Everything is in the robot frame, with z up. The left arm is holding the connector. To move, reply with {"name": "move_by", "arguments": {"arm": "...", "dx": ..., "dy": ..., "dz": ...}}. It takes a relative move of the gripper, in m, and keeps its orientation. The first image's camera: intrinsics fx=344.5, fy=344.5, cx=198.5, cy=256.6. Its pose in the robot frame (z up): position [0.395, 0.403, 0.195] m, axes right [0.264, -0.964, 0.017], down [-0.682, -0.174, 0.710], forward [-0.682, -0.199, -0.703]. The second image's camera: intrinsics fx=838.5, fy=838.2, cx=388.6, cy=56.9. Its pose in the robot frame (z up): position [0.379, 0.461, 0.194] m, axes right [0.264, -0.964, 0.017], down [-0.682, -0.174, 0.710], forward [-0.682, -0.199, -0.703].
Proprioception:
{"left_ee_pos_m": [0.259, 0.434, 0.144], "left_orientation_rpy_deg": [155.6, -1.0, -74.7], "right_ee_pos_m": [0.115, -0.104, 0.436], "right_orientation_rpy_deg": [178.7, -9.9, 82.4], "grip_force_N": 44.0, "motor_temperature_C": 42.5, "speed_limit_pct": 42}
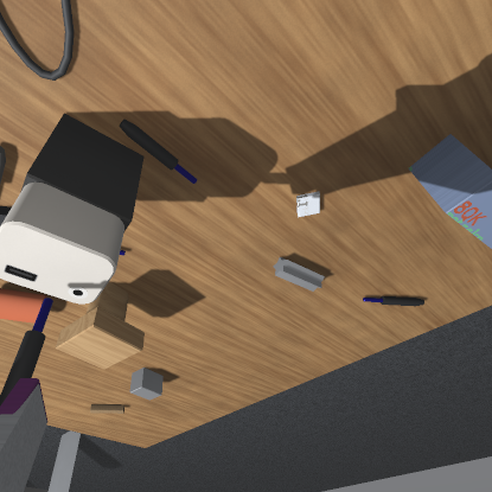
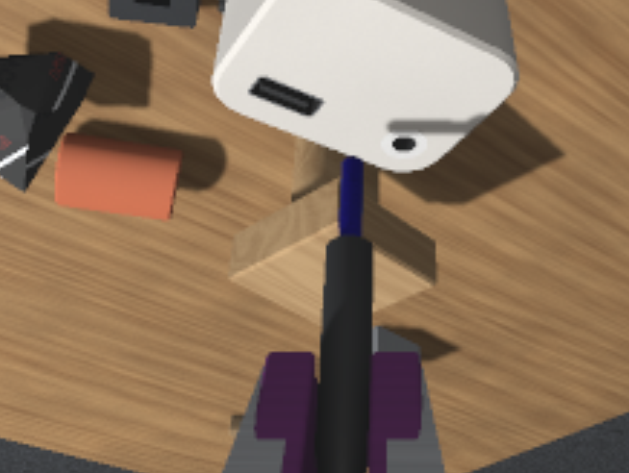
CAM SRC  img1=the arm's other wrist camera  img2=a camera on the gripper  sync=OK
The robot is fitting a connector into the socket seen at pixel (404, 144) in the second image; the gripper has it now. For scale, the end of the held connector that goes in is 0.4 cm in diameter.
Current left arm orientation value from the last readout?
[155.6, -1.0, -74.7]

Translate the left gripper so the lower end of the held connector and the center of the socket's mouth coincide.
{"name": "move_by", "arguments": {"arm": "left", "dx": -0.003, "dy": -0.011, "dz": -0.008}}
